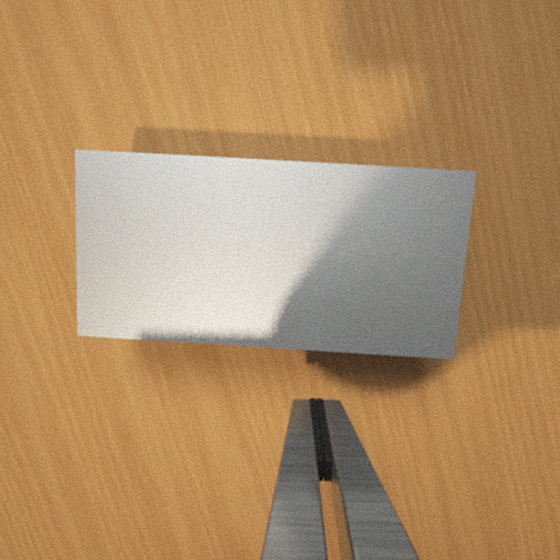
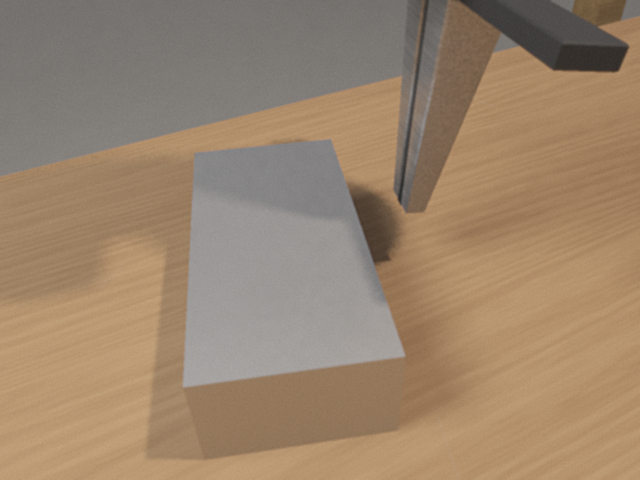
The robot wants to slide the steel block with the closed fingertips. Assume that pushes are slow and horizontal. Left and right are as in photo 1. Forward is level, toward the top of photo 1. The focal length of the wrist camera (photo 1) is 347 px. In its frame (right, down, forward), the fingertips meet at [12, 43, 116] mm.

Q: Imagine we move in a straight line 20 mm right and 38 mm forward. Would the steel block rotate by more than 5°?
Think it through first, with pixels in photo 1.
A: The push goes from [315, 407] to [380, 294].
In photo 1, it goes mostly up.
The center of mass is at [271, 254].
The push's line passes right of the center of mass.
Pushing up, right of the center of mass, turns it counterclockwise.
Answer: Yes.
